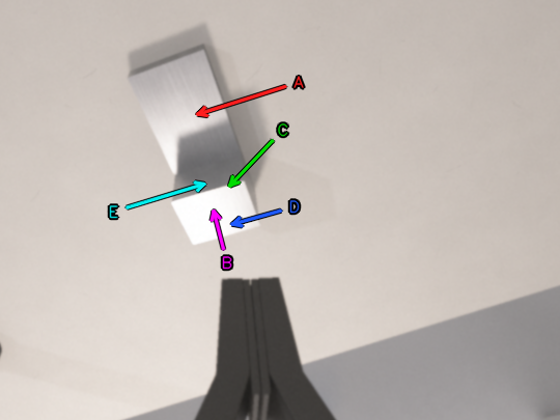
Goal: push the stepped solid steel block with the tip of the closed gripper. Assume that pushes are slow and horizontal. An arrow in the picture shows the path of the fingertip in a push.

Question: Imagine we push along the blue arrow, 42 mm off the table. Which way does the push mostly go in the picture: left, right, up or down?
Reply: left

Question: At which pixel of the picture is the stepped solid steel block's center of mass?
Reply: [208, 170]

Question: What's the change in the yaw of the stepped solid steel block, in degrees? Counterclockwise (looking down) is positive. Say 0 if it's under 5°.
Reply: -22
